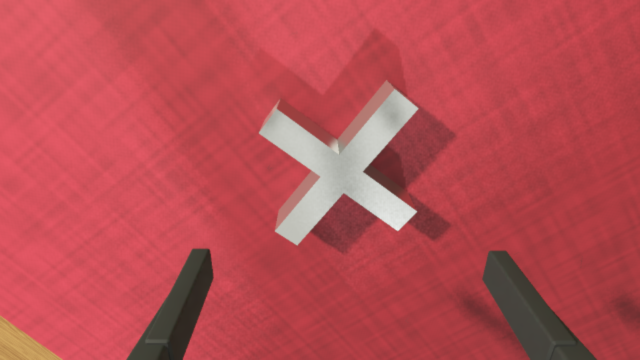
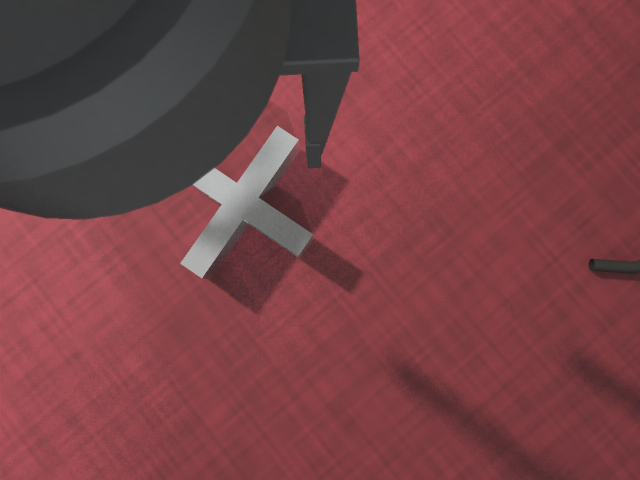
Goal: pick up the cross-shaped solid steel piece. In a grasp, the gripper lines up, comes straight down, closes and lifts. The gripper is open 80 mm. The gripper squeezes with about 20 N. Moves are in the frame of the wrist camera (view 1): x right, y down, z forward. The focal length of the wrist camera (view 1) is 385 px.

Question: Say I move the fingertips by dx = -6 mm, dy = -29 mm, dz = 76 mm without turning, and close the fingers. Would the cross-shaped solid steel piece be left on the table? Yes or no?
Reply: No

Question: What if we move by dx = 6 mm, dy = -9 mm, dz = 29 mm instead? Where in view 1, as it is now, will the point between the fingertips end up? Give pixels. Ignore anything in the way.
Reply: (359, 223)

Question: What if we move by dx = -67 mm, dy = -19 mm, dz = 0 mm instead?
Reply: (122, 197)
